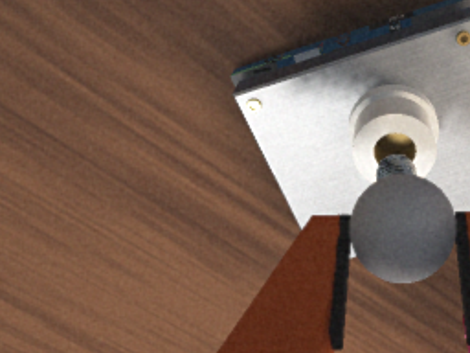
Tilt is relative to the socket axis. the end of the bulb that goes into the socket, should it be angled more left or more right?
right
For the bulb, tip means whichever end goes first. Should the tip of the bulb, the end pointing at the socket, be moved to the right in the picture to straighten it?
Yes
